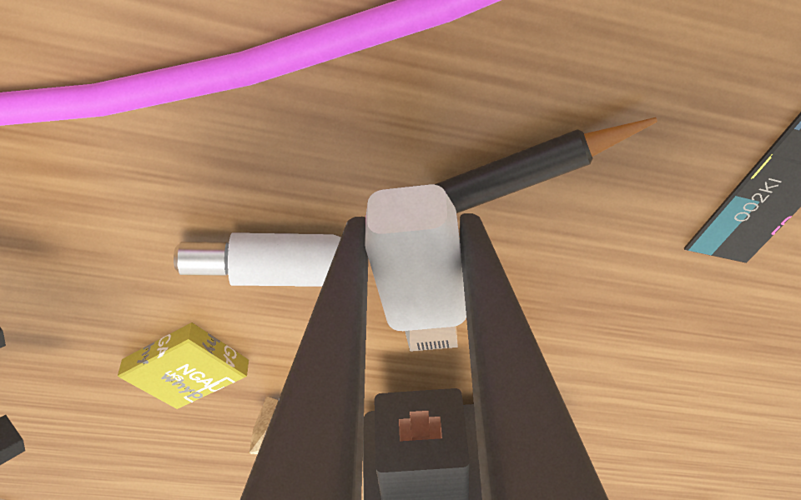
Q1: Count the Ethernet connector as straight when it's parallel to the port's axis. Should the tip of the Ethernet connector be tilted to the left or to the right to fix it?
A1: The tip should be tilted to the left.
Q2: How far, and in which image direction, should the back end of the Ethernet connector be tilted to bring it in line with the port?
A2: 4.8° to the right
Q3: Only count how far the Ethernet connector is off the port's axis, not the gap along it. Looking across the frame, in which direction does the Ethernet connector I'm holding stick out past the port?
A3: To the right.
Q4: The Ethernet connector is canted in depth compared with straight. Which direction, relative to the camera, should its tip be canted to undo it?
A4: Toward the camera
